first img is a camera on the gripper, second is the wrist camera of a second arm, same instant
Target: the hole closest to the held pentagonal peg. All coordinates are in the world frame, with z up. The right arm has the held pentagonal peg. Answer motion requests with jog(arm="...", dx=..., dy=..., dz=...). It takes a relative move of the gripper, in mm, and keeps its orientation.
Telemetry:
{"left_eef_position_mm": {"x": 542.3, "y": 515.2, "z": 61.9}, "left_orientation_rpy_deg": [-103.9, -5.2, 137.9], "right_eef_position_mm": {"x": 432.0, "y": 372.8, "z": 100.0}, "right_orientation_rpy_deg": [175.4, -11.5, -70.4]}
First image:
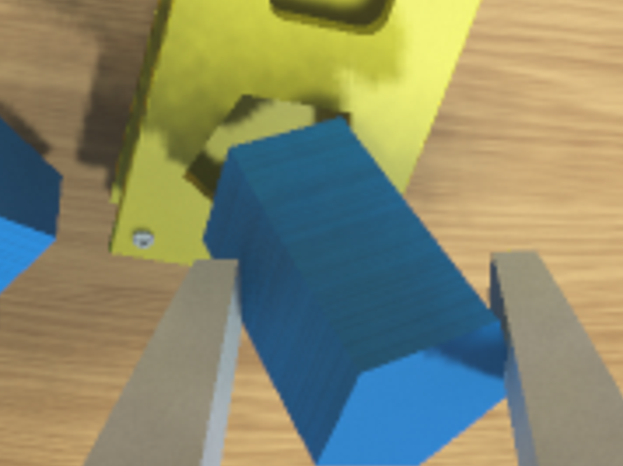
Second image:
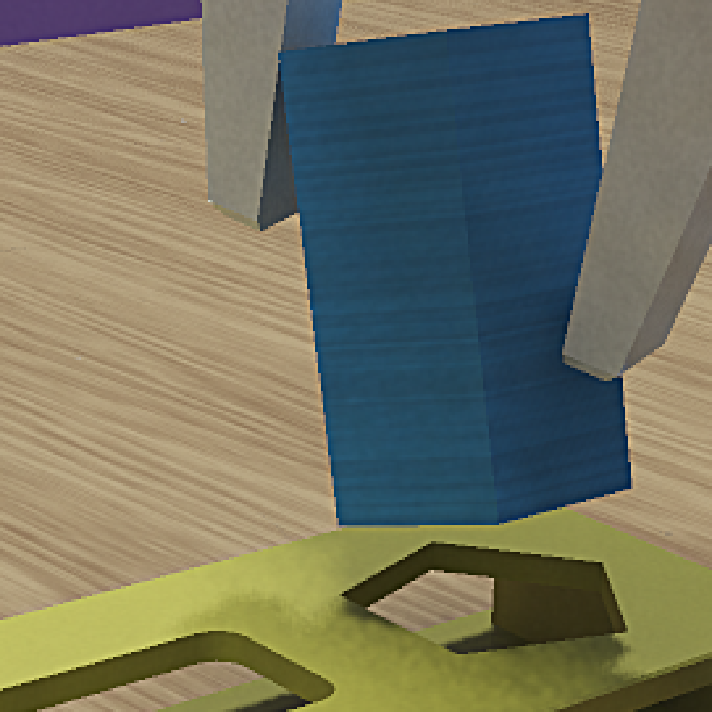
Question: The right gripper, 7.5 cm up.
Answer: jog(arm="right", dx=0.0, dy=0.0, dz=75.0)
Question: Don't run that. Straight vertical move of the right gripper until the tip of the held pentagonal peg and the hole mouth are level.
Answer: jog(arm="right", dx=0.0, dy=0.0, dz=-11.7)
